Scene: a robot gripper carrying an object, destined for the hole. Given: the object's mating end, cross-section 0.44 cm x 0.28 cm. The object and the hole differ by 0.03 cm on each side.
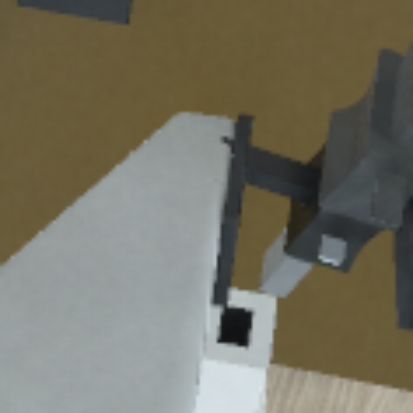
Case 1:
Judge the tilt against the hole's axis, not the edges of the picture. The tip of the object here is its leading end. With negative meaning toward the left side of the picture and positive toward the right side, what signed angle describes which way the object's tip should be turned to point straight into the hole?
+13°

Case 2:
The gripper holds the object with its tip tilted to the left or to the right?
The tip is tilted to the left.

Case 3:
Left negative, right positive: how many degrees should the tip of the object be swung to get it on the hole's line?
13°

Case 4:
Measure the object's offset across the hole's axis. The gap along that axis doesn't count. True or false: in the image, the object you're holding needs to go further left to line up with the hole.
True

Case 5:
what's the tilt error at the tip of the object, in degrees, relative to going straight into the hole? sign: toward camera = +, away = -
-9°
